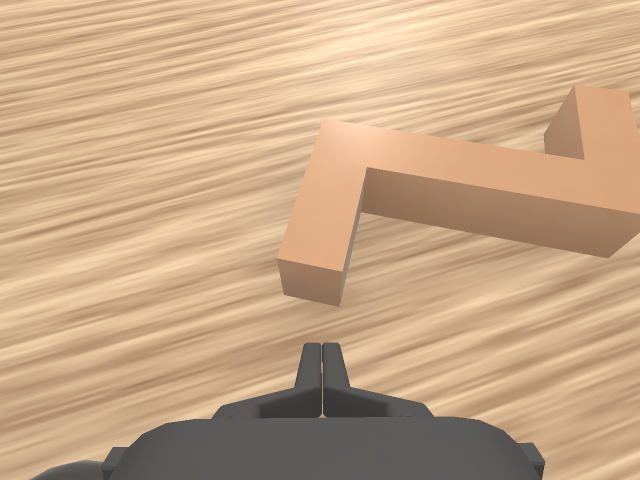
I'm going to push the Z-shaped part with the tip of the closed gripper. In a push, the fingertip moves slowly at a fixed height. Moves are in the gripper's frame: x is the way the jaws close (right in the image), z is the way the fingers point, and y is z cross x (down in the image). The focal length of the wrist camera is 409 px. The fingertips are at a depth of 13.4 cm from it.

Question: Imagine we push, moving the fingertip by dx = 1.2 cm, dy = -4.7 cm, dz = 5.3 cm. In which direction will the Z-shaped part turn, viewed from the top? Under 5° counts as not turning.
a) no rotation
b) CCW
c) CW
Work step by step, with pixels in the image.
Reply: The push goes from [321, 356] to [348, 186].
In the image, it goes mostly up.
The center of mass is at [464, 188].
The push's line passes left of the center of mass.
Pushing up, left of the center of mass, turns it clockwise.
Answer: c
